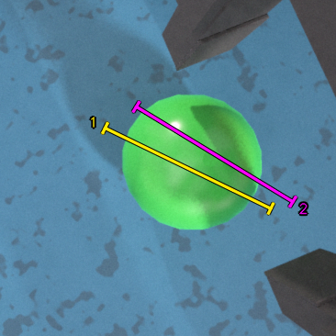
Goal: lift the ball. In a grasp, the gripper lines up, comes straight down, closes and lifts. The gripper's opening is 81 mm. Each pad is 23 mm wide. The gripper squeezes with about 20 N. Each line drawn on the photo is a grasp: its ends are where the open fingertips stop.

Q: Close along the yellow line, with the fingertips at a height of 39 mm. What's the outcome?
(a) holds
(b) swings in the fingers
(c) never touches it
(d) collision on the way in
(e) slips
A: a
